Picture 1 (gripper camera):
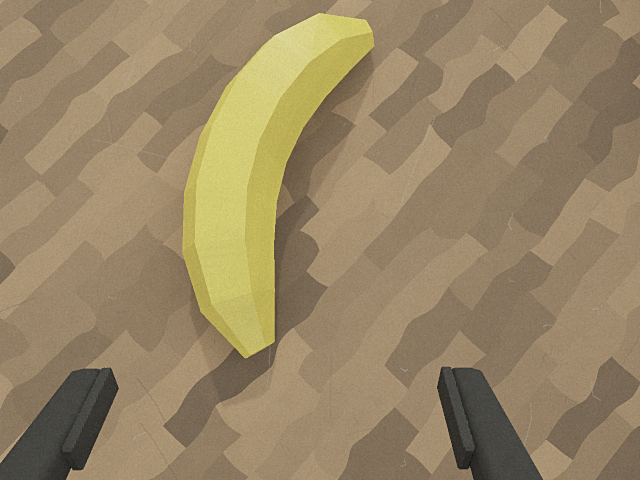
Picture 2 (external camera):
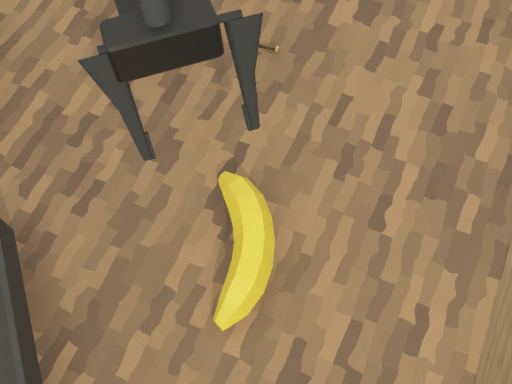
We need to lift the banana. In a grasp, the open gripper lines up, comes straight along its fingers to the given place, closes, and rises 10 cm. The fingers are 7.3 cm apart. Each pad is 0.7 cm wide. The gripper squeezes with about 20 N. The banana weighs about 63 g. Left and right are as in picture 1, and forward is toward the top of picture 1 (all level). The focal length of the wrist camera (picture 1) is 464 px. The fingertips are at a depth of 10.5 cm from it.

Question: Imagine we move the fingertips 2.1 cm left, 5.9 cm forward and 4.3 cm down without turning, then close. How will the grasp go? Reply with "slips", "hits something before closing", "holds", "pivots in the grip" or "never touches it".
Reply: holds
